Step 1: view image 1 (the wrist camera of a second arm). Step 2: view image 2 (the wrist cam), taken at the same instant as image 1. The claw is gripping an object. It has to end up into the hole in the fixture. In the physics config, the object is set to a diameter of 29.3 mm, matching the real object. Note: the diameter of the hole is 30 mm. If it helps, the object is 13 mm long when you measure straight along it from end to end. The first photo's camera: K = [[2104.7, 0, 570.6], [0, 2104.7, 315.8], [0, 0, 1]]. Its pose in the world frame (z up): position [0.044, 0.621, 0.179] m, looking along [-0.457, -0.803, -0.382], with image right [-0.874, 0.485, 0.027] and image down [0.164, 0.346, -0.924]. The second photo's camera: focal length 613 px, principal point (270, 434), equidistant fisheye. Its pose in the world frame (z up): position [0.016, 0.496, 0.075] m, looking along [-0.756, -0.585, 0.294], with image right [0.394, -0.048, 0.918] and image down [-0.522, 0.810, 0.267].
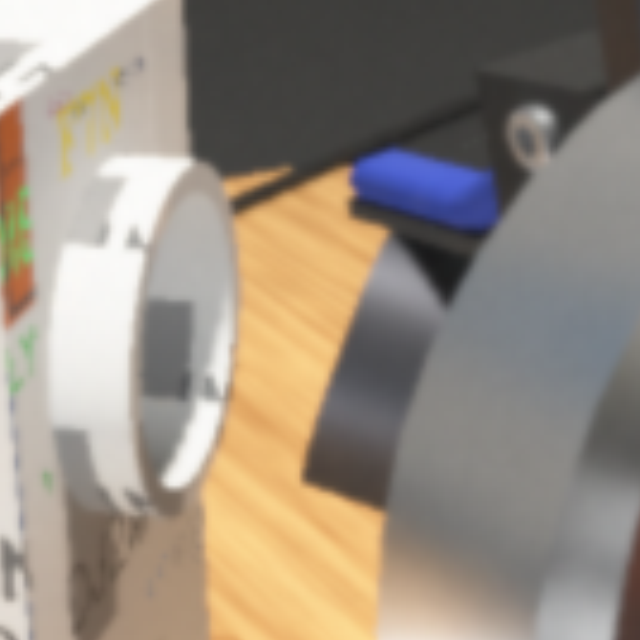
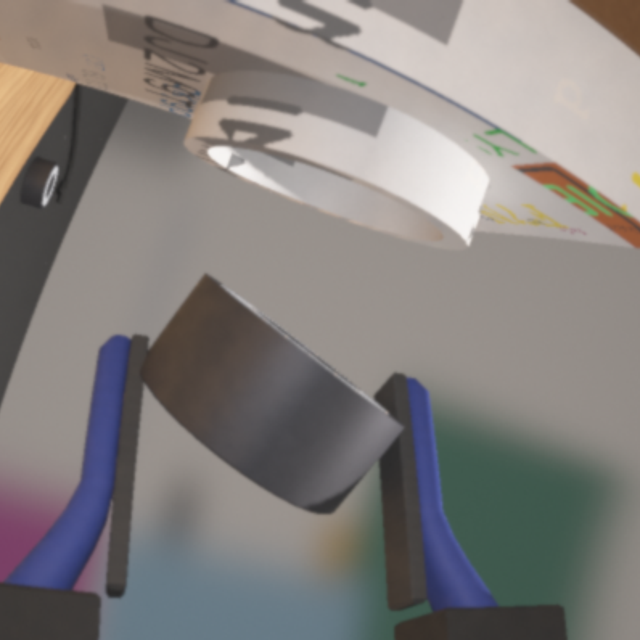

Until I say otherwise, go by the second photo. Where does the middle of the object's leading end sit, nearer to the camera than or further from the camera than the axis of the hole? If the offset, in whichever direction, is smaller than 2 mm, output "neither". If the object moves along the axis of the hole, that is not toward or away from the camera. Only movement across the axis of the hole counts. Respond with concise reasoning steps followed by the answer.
The second photo: leading end at (305, 348), hole at (325, 194)
The first photo: leading end at (354, 342), hole at (189, 339)
Let g be the gap along the axis, d the offset away from the second photo's camera, and s the offset to the right in the second photo
s ≈ 4.2 mm
In the second photo it looks 17.5 mm out along the axis: 0.99 g + 0.15 d = 17.5
In the first photo it looks -1.1 mm across the axis (down is positive): -0.65 d - 0.76 s = -1.1
Solving: g = 18.2 mm, d = -3.2 mm
Answer: Nearer
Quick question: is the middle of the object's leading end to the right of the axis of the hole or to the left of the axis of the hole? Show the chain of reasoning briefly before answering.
Leading end at (305, 348), hole at (325, 194)
Gap along the axis ≈ 18.2 mm
Pushed straight in, it lands at (360, 203)
Its miss has a component of 35.9 px to the right
Scale that way ≈ 8.5 px/mm
Offset = 35.9 / 8.5 = 4.2 mm
Answer: Right
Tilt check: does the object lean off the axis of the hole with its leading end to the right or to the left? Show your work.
Leading end at (305, 348)
10 mm back along its center line: (254, 415)
If it were straight, that would be at (276, 426)
The difference has a component of 24.7 px to the left
At about 8.36 px/mm, that's 24.7 / 8.36 = 3.0 mm
Its rear end leans asin(3.0 / 10) = 17° that way, so its leading end points to the right
Answer: Right
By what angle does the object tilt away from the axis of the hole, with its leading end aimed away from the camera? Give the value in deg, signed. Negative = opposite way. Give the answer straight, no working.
+4
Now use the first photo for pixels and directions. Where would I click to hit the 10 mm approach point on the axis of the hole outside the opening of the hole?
(285, 347)
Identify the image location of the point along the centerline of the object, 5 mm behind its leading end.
(402, 359)
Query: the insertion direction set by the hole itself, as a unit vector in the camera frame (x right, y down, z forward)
[-0.99, -0.08, 0.12]
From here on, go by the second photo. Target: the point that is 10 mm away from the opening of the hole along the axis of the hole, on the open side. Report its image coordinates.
(297, 270)
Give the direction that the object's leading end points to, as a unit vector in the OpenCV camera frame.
[0.61, -0.78, -0.17]
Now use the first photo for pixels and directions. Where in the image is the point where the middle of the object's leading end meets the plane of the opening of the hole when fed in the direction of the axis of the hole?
(174, 327)
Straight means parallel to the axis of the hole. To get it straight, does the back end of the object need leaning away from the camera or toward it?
Toward the camera
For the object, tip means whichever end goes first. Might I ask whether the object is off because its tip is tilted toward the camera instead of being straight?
Yes
